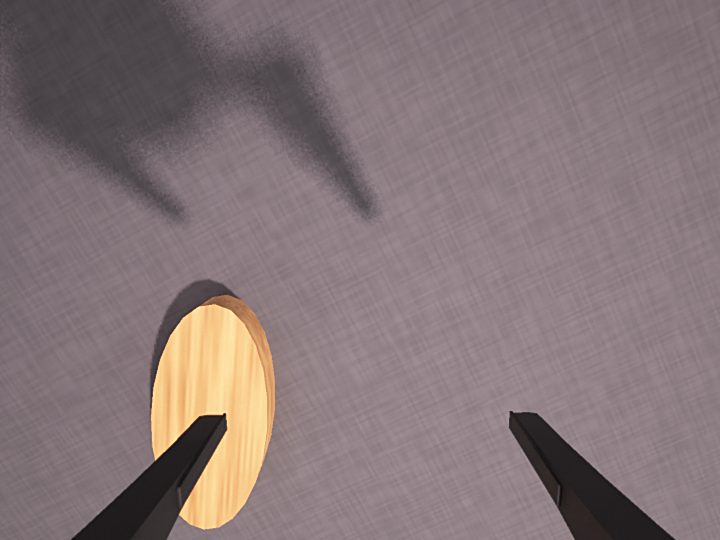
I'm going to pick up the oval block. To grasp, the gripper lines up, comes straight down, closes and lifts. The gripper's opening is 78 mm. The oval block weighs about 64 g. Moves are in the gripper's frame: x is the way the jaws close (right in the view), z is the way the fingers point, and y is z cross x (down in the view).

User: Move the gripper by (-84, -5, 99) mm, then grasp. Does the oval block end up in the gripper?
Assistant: No

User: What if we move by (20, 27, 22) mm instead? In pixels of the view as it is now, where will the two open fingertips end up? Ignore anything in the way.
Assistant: (312, 459) and (542, 457)

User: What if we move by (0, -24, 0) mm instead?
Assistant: (220, 340) and (513, 337)

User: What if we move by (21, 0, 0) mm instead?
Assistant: (302, 420) and (585, 418)

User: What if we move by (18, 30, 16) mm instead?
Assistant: (303, 476) and (542, 475)

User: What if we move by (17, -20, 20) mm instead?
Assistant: (297, 329) and (546, 326)

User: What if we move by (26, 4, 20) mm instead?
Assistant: (326, 400) and (568, 398)

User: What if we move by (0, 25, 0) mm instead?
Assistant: (233, 501) and (504, 499)
